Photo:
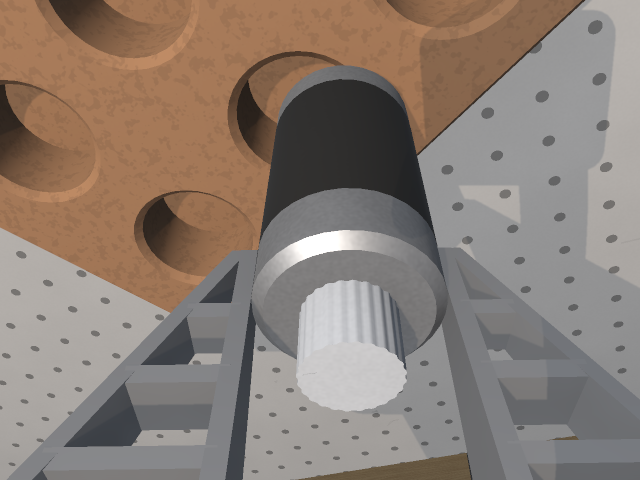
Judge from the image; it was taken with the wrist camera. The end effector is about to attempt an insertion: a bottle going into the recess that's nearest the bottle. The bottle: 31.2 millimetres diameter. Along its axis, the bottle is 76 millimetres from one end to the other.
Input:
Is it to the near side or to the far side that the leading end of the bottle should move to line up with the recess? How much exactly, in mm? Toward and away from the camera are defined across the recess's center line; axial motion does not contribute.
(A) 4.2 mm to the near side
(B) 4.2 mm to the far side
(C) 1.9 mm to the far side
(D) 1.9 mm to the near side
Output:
C
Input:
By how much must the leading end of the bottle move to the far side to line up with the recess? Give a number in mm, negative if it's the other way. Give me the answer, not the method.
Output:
1.9
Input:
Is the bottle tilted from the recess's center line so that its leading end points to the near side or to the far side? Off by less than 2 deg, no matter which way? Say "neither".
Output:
neither
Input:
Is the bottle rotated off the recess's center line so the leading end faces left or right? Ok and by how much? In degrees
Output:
1 deg left
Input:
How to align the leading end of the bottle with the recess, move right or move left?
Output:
left
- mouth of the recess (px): [301, 122]
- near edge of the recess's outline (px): [303, 59]
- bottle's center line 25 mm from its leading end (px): [344, 181]
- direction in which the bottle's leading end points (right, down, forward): [0.01, -0.63, 0.78]
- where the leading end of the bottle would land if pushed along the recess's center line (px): [342, 118]
